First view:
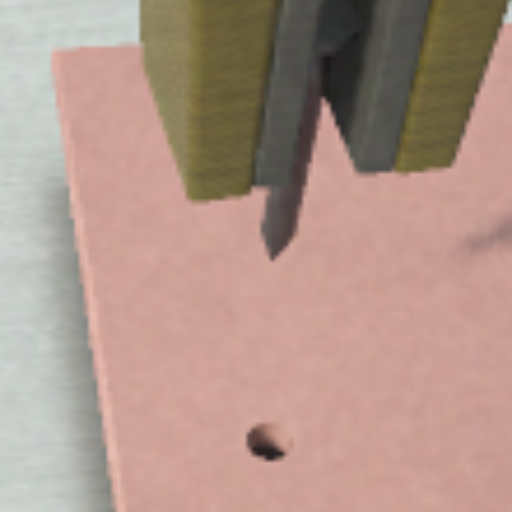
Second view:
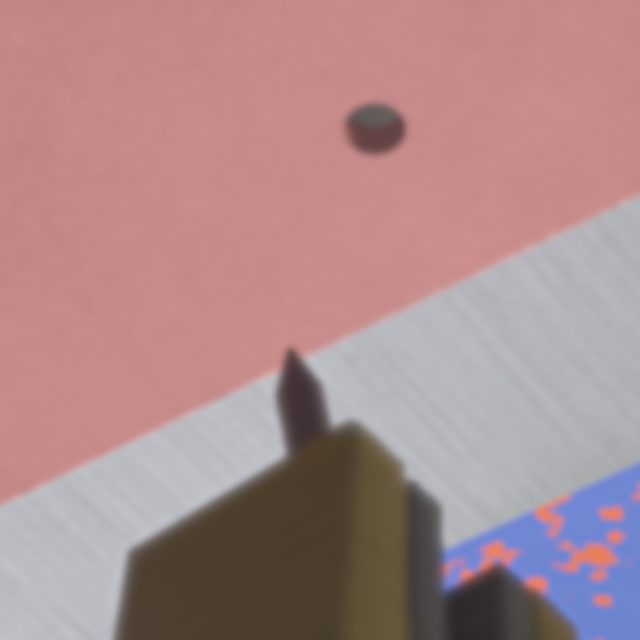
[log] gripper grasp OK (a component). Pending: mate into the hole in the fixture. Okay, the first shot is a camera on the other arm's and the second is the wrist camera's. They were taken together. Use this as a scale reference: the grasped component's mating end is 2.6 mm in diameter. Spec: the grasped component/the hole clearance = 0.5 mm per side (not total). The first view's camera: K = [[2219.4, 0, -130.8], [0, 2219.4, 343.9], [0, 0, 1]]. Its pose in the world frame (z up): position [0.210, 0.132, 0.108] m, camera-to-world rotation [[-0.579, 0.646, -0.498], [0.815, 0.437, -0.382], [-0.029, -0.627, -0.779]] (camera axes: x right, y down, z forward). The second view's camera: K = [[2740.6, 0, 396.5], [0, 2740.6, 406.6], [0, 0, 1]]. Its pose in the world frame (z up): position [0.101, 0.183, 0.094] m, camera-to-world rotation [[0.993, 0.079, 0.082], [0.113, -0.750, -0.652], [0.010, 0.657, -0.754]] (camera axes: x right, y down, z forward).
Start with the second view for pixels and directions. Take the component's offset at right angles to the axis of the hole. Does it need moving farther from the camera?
No.
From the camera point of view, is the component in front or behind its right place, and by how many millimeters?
Behind, 3.5 mm
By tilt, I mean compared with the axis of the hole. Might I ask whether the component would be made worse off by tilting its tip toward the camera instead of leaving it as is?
No
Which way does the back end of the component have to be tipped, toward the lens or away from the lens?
Away from the lens
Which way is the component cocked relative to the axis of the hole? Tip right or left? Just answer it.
left
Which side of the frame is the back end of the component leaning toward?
Right
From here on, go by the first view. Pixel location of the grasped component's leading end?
(272, 258)
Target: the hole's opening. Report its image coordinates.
(269, 441)
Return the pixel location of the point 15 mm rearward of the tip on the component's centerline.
(295, 140)
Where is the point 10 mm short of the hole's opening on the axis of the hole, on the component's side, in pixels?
(284, 361)
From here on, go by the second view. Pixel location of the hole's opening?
(374, 129)
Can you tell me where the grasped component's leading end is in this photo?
(290, 349)
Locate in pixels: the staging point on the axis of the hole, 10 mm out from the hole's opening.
(375, 238)
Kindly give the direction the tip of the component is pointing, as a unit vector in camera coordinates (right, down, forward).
[-0.16, -0.61, 0.78]
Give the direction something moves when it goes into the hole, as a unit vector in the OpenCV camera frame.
[-0.01, -0.66, 0.75]
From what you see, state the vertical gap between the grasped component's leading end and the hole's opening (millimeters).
15.1
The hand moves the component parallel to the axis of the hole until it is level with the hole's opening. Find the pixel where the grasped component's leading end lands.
(295, 179)
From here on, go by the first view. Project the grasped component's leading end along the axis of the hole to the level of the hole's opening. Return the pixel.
(251, 384)
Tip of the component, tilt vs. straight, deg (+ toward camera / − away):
-9°
